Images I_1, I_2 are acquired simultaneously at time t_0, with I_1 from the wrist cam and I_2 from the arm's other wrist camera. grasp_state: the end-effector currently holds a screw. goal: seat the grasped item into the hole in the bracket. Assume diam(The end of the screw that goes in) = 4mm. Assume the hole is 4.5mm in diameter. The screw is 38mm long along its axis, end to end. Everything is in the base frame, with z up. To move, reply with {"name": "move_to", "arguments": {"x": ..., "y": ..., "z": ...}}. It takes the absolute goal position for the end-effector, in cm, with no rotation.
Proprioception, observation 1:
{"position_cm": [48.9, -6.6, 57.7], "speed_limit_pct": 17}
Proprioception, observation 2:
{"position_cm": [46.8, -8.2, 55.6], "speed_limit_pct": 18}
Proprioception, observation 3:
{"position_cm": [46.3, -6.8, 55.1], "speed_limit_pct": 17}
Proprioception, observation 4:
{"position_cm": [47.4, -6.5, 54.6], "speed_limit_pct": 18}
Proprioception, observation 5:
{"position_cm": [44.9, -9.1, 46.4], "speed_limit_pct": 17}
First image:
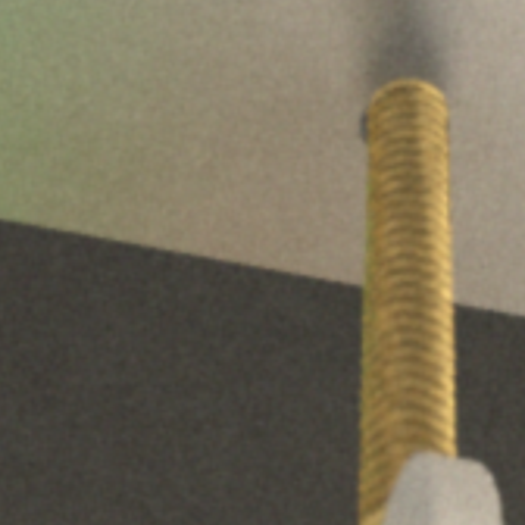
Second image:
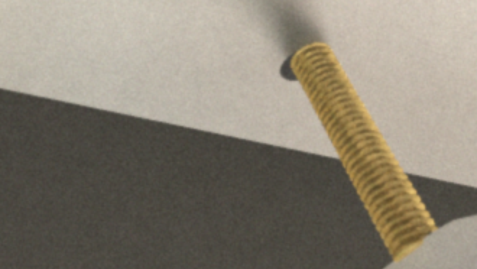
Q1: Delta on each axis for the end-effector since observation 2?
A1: [-1.9, -0.9, -9.2]
